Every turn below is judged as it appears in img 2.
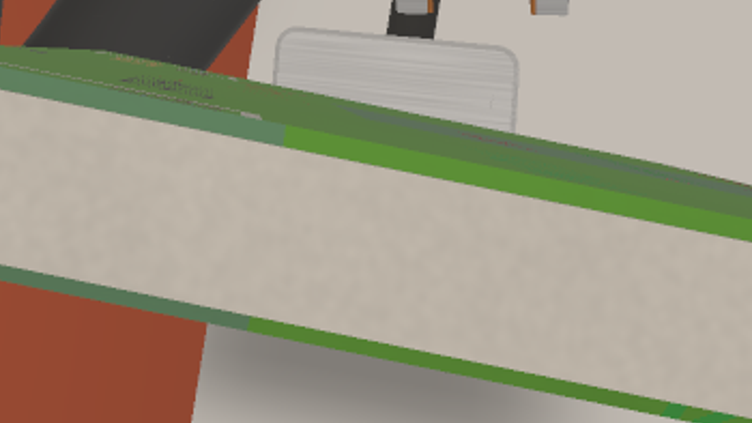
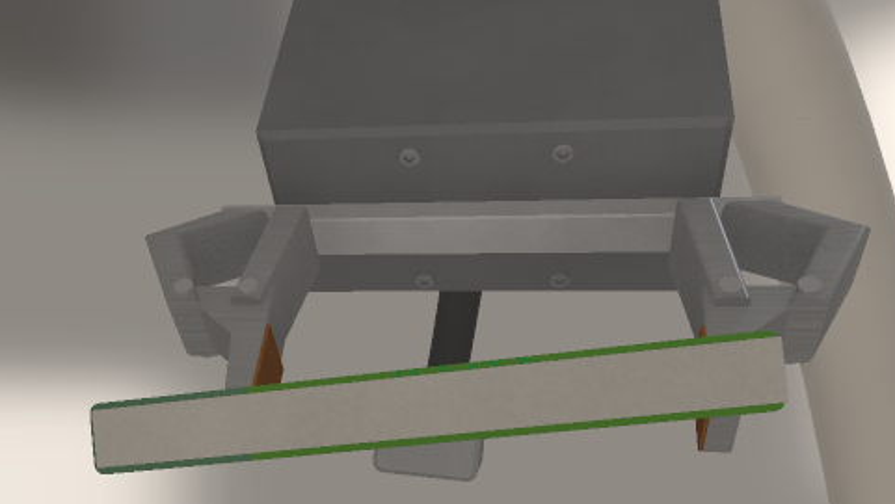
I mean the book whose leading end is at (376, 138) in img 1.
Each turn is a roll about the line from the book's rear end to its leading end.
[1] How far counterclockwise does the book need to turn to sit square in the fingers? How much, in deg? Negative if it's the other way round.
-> -7
